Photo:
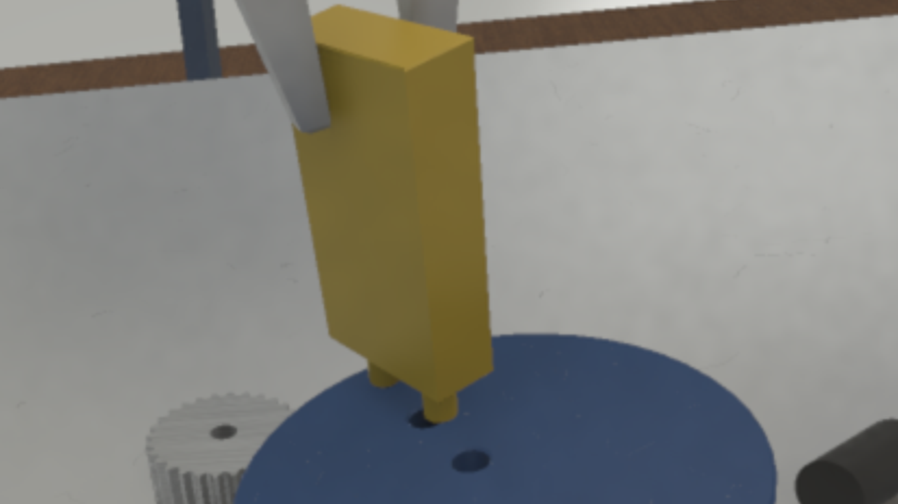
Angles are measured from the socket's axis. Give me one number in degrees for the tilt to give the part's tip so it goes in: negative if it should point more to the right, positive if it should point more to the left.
-2°
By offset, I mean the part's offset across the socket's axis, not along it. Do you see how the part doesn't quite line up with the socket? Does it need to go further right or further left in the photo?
It needs to go further right.
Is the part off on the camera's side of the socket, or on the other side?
the other side
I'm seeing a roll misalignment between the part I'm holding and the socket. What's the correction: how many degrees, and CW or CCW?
12° CW
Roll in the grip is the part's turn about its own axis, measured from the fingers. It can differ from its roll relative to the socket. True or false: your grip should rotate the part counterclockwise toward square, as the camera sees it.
False
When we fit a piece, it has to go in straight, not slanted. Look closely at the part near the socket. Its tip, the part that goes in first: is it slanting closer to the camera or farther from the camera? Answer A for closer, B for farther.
B
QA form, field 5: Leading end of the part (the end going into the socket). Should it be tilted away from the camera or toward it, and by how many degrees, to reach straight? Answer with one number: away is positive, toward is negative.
-3°
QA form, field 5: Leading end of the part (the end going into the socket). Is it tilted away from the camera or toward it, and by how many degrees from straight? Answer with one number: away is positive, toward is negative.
3°
